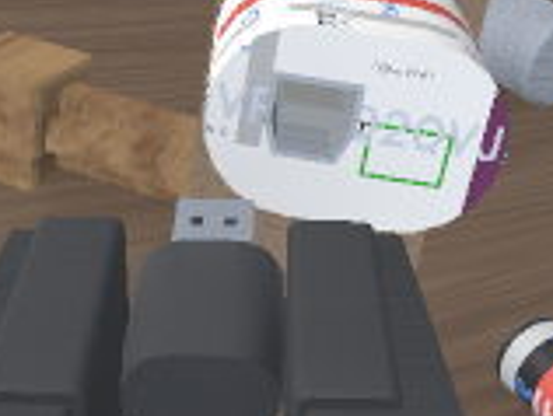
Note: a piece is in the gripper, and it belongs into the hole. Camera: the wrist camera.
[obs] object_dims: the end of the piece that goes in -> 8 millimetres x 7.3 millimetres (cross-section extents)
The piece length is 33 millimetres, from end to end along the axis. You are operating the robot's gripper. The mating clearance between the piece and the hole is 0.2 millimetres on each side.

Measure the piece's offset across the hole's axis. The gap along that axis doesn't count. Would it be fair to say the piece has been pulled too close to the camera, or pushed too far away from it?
pushed

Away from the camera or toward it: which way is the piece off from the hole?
away

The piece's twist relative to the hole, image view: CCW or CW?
CCW

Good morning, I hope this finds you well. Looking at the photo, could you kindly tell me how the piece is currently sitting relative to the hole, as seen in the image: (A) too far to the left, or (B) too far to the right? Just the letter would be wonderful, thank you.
A

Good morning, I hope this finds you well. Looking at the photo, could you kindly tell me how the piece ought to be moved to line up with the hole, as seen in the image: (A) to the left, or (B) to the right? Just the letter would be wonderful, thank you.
B
